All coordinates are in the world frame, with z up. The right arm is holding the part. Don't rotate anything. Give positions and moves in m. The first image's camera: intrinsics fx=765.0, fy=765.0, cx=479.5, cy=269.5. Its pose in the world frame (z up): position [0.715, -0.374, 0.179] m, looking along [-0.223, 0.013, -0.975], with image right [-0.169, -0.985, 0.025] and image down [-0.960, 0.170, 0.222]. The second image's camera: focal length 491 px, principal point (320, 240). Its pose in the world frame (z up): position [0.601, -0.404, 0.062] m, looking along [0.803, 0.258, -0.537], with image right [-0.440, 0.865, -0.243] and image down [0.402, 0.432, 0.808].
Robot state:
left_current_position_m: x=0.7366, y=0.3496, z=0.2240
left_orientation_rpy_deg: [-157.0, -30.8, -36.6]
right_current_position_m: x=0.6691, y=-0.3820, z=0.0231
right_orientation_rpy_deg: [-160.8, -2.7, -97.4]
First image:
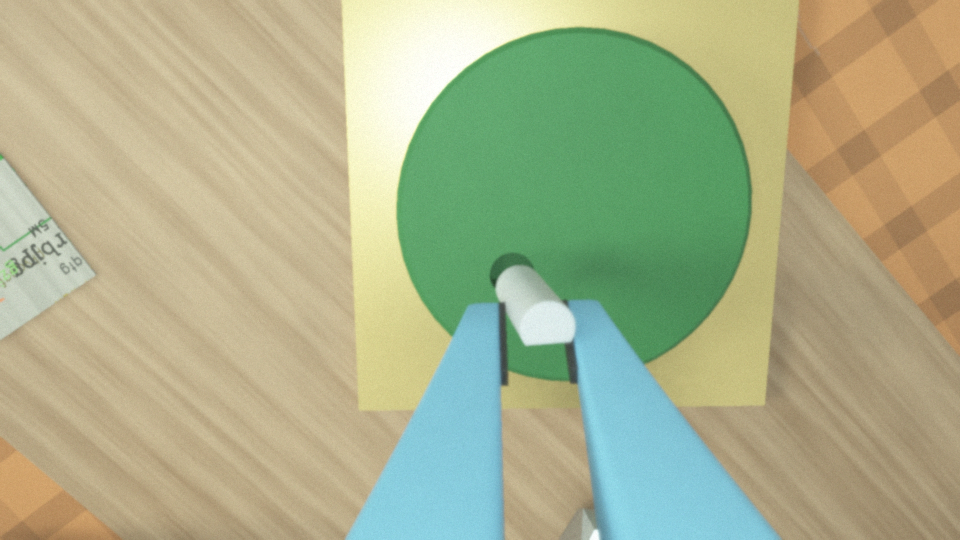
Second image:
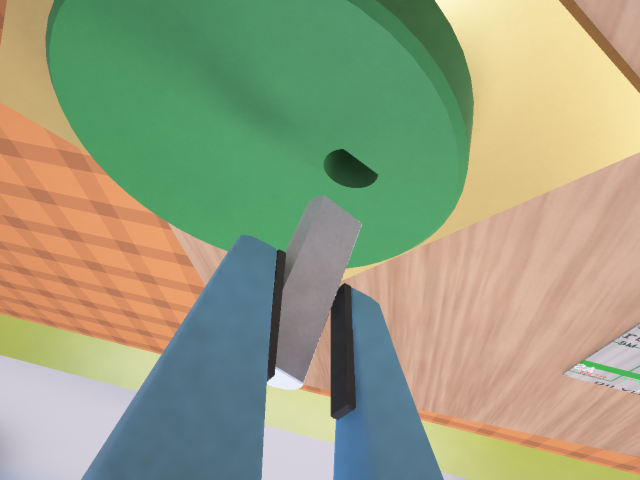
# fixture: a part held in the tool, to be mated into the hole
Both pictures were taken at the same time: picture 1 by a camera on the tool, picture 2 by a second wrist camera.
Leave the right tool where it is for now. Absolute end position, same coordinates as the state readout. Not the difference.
x=0.6691, y=-0.3820, z=0.0231
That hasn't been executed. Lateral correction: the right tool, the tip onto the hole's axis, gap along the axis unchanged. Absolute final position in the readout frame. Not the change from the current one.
x=0.6694, y=-0.3813, z=0.0231
